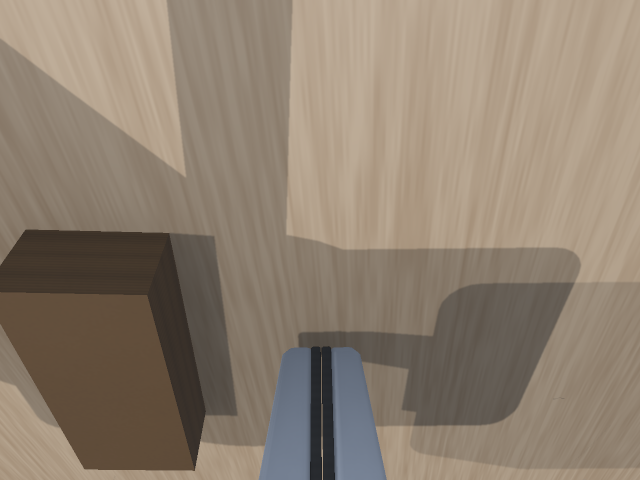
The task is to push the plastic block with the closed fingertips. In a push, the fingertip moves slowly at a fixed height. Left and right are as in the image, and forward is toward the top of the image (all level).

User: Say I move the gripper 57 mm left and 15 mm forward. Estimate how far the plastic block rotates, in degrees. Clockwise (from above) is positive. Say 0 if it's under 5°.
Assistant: -54
